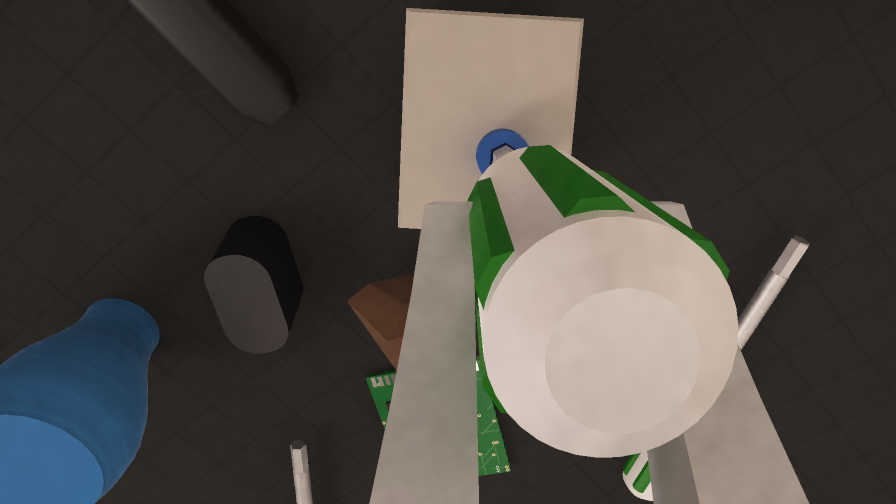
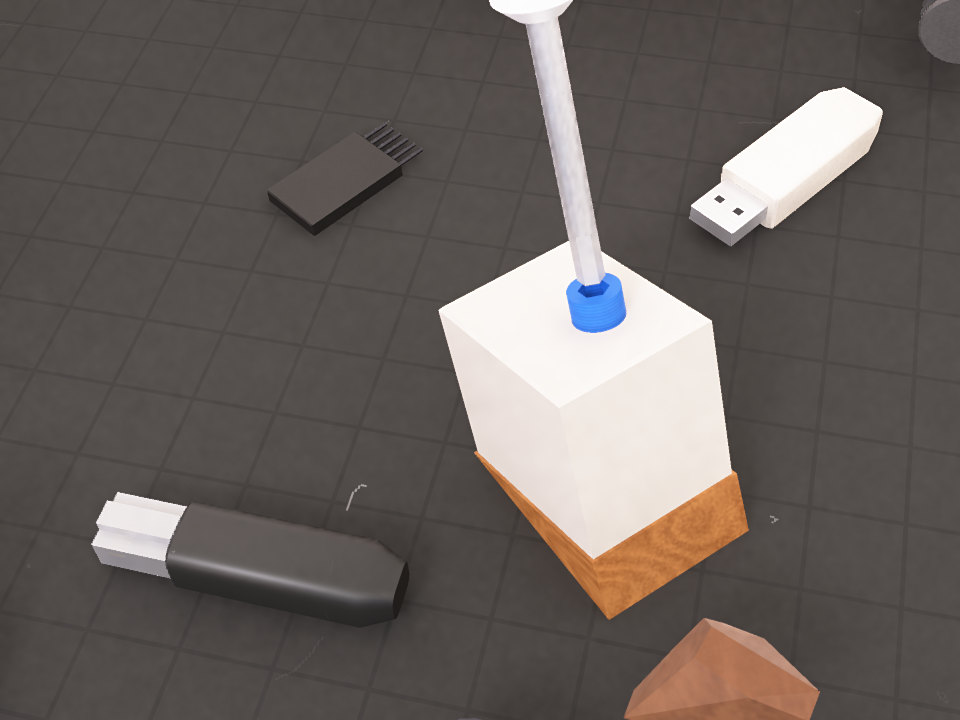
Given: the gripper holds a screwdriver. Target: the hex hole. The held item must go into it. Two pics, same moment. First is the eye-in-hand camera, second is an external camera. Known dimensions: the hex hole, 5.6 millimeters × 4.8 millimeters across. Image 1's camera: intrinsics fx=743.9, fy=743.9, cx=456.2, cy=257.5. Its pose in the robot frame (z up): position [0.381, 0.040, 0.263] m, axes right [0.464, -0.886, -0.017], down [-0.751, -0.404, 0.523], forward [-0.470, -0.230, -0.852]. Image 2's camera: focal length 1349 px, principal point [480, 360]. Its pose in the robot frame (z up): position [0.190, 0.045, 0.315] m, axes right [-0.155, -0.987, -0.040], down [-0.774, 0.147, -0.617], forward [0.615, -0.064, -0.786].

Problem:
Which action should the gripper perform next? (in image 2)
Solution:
It's lined up and straight, so slide it straight in.
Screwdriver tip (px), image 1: [505, 159]
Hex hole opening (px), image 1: [504, 158]
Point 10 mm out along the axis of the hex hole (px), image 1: [508, 165]
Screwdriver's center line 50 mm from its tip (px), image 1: [534, 210]
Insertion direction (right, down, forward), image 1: [0.00, -0.24, 0.97]
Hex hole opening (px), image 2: [593, 288]
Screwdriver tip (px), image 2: [591, 279]
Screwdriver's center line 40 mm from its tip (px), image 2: [549, 61]
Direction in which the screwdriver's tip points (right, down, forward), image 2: [0.21, 0.78, 0.59]
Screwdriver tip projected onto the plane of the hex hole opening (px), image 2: [593, 288]
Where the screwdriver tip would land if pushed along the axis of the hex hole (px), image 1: [504, 157]
